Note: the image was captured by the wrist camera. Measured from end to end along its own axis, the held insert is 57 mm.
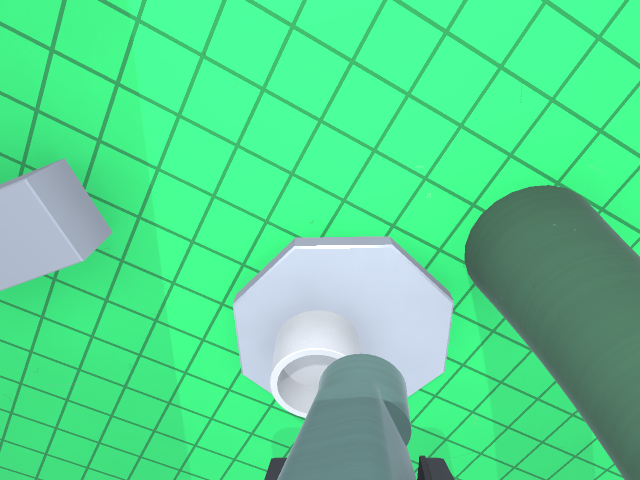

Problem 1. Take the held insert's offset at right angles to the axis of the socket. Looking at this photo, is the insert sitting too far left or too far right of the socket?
It's sitting too far right.
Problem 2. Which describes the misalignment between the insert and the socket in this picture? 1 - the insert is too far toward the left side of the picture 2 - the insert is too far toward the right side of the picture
2
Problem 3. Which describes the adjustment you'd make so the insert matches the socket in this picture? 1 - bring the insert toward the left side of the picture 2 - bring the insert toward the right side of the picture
1
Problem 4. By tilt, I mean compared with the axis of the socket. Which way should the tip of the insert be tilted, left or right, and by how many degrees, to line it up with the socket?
Left, 5 degrees
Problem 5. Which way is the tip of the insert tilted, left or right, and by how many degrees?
Right, 5 degrees
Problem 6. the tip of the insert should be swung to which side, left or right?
left
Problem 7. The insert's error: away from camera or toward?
Toward the camera.
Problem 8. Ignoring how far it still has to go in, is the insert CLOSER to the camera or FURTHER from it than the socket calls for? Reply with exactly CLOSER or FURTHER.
CLOSER
